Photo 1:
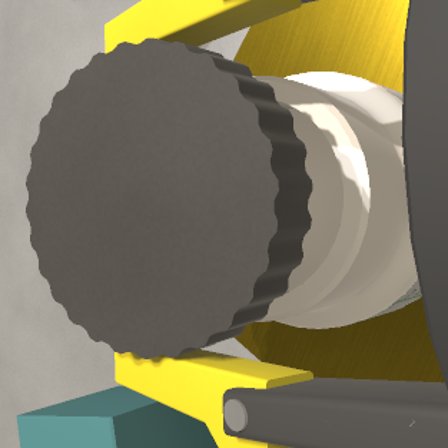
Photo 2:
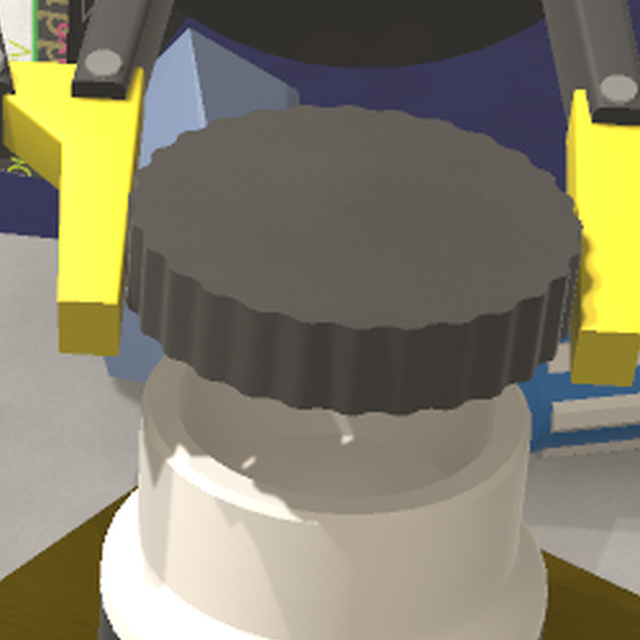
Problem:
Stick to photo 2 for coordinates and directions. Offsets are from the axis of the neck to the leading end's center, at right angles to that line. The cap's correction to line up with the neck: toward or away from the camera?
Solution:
Away
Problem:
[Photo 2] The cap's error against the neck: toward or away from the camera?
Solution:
Toward
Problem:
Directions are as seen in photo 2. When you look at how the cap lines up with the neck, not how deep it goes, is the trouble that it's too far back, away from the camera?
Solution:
No
